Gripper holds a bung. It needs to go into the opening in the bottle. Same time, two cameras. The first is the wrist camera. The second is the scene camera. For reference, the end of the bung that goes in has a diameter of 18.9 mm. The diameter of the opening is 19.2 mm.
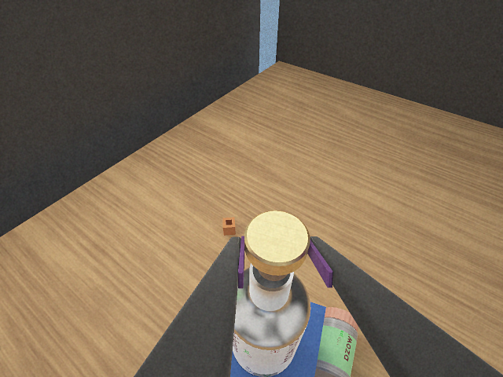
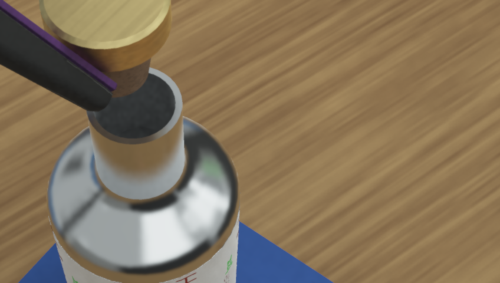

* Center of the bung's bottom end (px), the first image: (273, 265)
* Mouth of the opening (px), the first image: (271, 269)
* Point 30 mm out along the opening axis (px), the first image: (275, 236)
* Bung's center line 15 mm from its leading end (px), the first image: (275, 248)
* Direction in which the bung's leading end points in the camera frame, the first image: [0.00, 0.68, 0.73]
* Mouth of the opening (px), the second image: (134, 104)
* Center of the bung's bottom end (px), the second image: (114, 69)
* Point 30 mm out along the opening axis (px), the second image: (125, 21)
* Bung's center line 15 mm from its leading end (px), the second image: (109, 26)
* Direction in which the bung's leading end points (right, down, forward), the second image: [-0.04, 0.54, 0.84]
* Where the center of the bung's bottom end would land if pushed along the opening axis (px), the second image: (118, 100)
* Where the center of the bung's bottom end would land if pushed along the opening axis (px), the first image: (272, 277)
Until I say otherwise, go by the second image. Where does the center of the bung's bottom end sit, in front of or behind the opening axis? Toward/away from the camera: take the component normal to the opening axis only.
Behind
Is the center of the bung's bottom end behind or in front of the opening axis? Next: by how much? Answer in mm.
2 mm behind
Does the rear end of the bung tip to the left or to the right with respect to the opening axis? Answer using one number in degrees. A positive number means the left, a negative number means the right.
0
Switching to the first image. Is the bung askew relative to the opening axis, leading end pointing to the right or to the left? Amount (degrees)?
0°
